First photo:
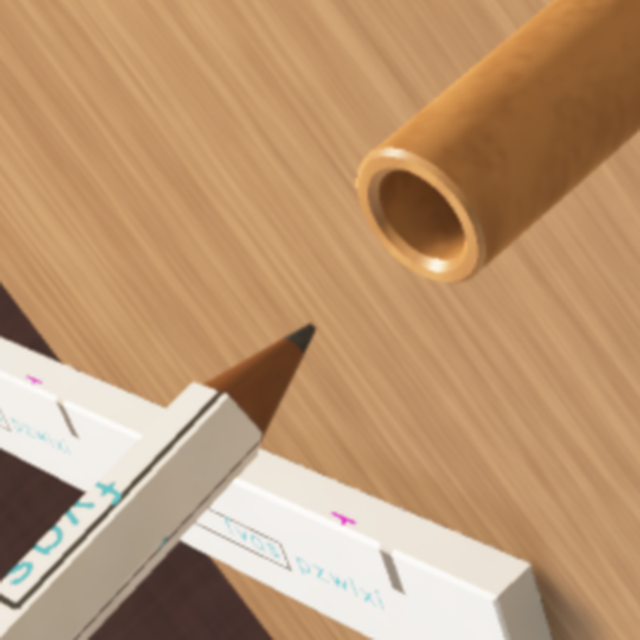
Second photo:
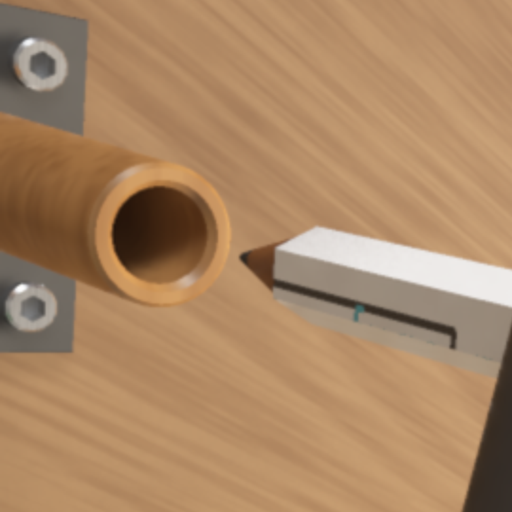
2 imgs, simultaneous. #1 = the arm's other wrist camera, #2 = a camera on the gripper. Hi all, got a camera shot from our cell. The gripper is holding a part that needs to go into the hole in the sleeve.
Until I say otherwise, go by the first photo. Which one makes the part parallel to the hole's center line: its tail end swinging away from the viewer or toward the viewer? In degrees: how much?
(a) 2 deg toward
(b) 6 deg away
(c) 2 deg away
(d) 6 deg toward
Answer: a
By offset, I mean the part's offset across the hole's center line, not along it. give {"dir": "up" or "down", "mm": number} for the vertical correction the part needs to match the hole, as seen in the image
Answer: {"dir": "up", "mm": 1.0}
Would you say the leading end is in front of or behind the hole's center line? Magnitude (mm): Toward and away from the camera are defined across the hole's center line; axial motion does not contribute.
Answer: 0.4 mm behind
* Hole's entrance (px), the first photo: (416, 220)
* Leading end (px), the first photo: (312, 326)
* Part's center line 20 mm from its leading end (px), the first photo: (133, 516)
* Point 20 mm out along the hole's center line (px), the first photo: (229, 379)
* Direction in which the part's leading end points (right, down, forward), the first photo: [0.68, -0.69, 0.24]
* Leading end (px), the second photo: (243, 257)
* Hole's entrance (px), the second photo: (164, 236)
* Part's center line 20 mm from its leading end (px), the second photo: (394, 296)
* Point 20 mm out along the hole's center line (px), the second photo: (315, 288)
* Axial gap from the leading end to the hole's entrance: 12.0 mm
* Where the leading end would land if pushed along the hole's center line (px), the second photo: (155, 227)
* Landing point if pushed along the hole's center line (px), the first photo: (422, 232)
